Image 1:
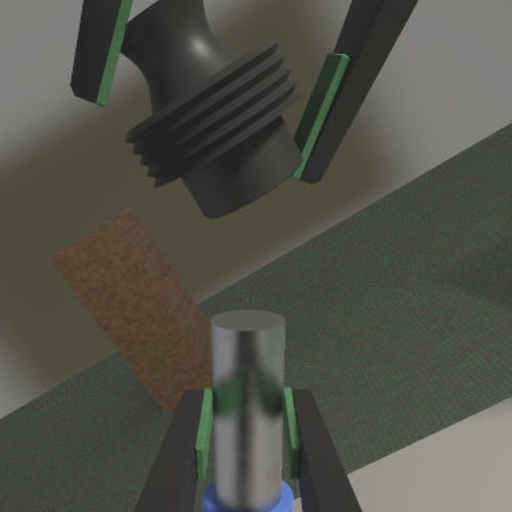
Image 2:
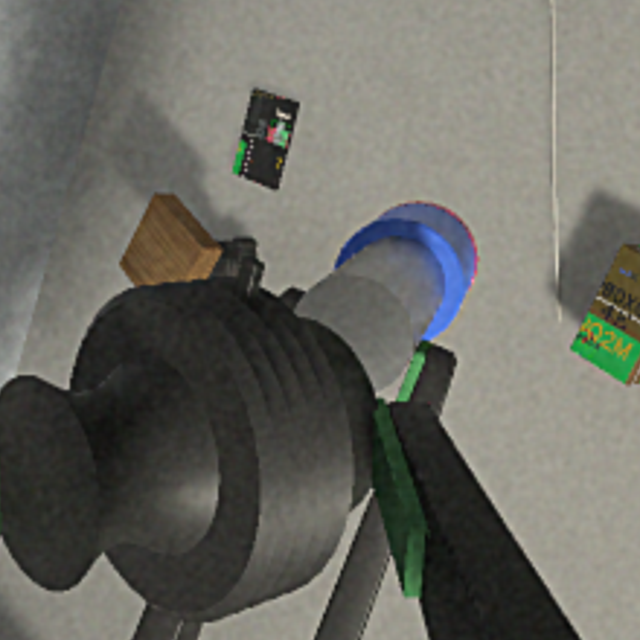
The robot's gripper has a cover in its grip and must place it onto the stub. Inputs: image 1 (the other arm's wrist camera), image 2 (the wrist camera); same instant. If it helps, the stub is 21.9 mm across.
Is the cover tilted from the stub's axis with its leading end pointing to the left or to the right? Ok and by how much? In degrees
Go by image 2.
Right, 32°
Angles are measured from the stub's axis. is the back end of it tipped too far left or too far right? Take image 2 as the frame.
left
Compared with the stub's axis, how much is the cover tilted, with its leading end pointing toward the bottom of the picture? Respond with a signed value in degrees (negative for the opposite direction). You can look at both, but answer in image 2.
1
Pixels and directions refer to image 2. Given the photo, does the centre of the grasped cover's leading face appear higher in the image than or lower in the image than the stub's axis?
Lower
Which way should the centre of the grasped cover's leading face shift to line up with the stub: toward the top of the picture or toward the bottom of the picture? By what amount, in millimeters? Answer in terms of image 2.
Up, 4 mm
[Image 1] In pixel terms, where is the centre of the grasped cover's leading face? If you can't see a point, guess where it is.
(253, 187)
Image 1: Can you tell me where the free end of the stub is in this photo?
(247, 319)
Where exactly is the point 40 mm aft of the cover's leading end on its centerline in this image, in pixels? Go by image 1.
(168, 37)
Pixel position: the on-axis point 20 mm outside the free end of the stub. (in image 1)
(247, 251)
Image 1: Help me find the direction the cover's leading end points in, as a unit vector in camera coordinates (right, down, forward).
[0.50, 0.77, 0.40]
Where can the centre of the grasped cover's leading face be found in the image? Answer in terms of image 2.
(304, 417)
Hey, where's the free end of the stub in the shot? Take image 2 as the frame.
(350, 336)
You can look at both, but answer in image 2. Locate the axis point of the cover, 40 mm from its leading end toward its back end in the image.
(75, 473)
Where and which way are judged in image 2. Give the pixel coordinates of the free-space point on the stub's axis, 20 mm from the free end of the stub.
(328, 361)
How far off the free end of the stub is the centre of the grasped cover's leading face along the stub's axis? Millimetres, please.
38 mm
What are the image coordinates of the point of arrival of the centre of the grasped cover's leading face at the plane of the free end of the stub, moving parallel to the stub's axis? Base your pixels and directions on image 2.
(350, 360)
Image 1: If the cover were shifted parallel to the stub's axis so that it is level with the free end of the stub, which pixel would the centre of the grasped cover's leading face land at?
(252, 323)
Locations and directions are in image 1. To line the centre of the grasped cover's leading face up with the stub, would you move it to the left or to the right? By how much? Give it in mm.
Left, 1 mm
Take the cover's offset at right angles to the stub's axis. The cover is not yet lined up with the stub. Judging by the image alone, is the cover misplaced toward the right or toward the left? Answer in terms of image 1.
Toward the right
